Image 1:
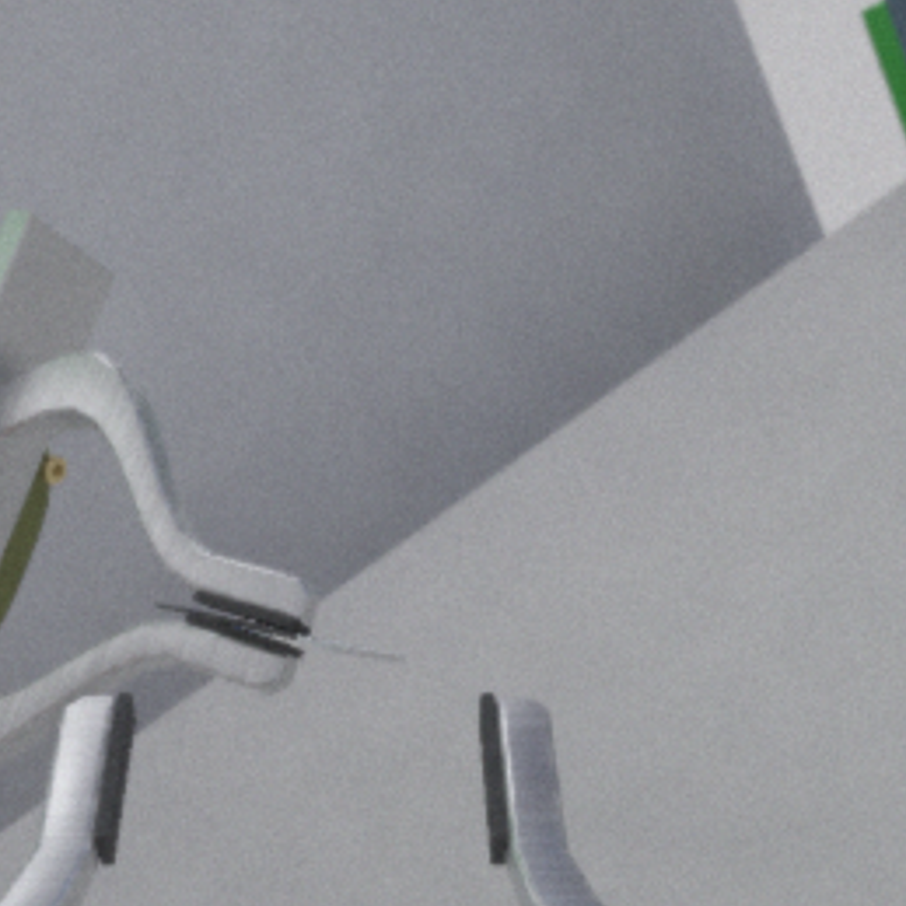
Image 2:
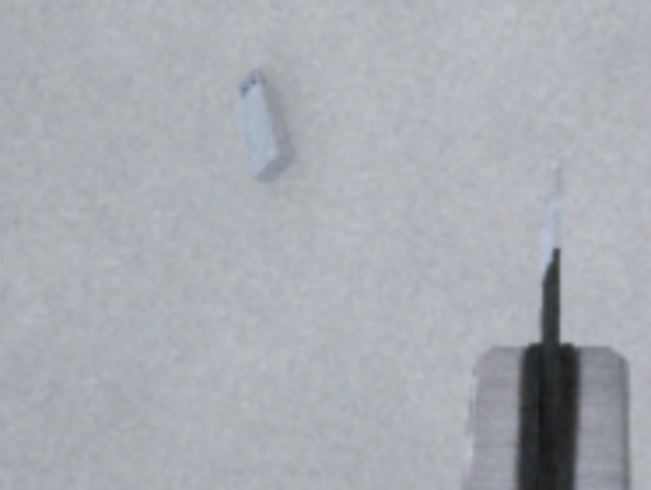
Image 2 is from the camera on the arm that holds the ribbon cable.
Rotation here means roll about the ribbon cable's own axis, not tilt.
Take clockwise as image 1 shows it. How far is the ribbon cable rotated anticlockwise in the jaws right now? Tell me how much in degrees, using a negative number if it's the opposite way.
10

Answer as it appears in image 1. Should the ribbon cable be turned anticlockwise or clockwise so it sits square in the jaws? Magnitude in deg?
clockwise, 10°

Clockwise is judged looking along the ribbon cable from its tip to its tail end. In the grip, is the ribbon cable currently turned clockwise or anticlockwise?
anticlockwise
